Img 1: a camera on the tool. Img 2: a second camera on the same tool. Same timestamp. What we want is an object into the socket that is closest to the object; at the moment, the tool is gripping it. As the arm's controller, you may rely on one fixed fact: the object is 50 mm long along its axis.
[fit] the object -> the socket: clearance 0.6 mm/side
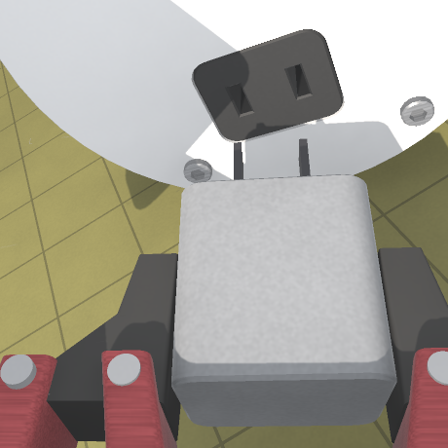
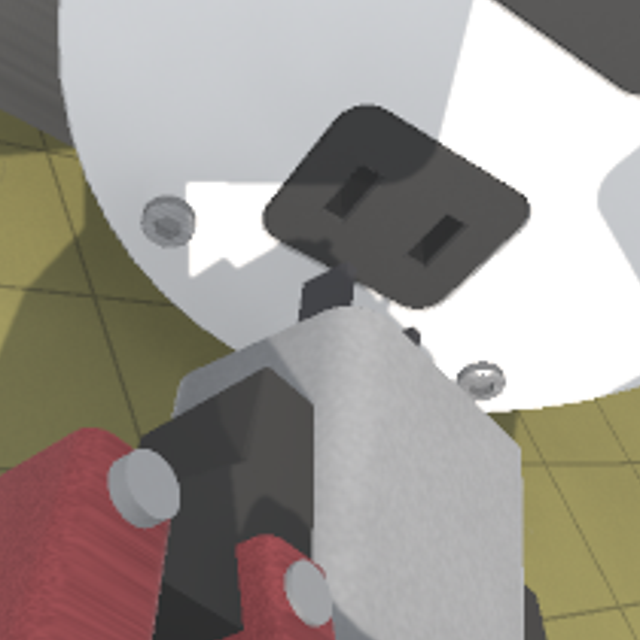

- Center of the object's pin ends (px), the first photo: (270, 149)
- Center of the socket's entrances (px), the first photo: (268, 91)
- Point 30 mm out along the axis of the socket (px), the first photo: (271, 198)
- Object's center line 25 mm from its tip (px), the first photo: (275, 259)
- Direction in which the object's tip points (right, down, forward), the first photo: [0.01, -0.84, 0.54]
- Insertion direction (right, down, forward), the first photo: [0.05, -0.76, 0.65]
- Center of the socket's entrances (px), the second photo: (394, 218)
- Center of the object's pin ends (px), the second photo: (363, 305)
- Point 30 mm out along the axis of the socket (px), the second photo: (409, 401)
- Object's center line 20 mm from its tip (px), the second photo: (349, 447)
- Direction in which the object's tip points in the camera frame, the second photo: [0.14, -0.82, 0.56]
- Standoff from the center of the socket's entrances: 12.1 mm
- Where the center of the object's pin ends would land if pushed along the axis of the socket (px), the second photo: (360, 239)
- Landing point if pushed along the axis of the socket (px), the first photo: (269, 110)
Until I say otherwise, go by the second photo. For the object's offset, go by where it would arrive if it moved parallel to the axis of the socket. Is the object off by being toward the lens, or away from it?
Away from the lens, 2.7 mm.
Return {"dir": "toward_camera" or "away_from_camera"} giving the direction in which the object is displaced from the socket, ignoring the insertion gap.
{"dir": "away_from_camera"}
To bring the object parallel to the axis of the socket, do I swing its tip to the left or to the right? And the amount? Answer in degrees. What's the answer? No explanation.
6 degrees left
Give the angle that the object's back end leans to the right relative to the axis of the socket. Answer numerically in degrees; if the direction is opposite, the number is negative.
-6
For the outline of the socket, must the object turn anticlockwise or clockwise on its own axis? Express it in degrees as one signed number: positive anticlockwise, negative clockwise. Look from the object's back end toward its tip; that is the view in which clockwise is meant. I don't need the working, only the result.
17
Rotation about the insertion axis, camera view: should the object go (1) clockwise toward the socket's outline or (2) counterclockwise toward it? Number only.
2
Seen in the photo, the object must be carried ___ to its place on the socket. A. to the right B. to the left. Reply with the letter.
A
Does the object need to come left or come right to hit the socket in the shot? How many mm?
Right, 4.3 mm
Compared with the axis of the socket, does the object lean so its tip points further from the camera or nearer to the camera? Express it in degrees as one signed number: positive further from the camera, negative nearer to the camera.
-5
